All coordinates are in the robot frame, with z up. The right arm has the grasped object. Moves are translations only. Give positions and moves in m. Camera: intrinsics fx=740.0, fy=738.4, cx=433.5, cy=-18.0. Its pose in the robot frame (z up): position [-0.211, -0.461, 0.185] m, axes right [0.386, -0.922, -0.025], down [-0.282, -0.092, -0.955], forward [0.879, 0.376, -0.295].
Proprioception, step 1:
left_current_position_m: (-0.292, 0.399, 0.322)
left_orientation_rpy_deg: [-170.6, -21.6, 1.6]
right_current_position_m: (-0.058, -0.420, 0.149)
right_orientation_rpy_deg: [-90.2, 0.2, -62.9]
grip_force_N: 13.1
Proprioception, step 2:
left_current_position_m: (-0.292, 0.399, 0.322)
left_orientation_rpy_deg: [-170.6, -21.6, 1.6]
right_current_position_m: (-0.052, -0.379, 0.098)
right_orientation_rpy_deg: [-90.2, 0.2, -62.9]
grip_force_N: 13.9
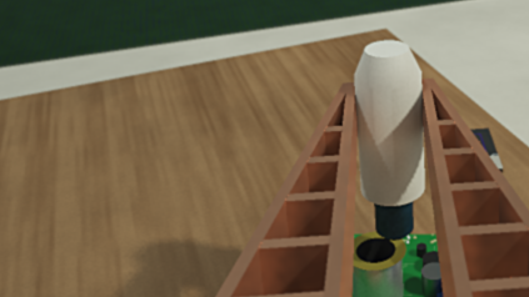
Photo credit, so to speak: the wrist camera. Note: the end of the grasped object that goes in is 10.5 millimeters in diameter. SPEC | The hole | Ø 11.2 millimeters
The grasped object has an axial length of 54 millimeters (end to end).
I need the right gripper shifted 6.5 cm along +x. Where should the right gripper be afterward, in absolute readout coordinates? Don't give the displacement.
(0.013, -0.379, 0.098)
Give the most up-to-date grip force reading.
13.9 N
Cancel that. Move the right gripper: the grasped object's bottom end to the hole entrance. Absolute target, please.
(-0.052, -0.372, 0.090)
